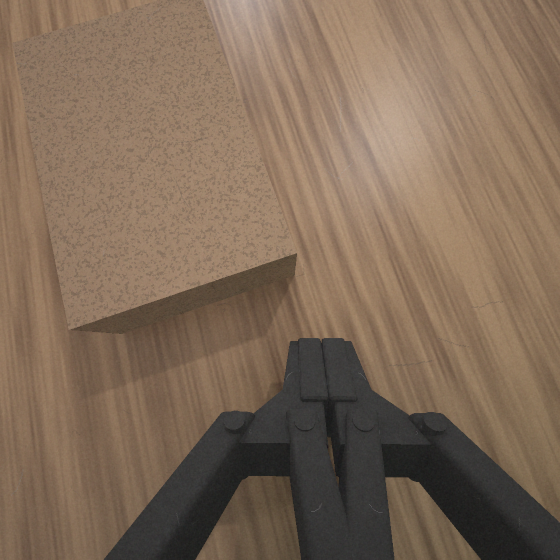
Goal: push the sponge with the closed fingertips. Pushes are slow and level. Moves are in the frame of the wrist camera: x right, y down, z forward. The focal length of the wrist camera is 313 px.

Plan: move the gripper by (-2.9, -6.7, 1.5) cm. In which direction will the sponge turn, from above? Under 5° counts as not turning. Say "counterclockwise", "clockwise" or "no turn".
counterclockwise

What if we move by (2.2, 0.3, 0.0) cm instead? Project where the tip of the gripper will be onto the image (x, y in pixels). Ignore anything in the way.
(391, 368)
